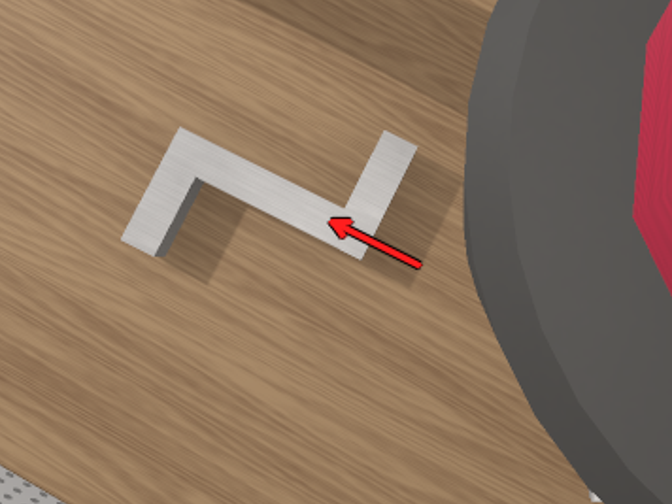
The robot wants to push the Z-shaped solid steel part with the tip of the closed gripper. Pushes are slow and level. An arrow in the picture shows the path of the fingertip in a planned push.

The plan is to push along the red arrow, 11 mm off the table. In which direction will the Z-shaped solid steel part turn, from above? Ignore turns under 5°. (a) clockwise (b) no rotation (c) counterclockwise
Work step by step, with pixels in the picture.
The push goes from (418, 265) to (332, 221).
In the picture, it goes mostly left.
The center of mass is at (272, 194).
The push's line passes through the center of mass.
Pushing left, through the center of mass, slides it with almost no turn.
Answer: b
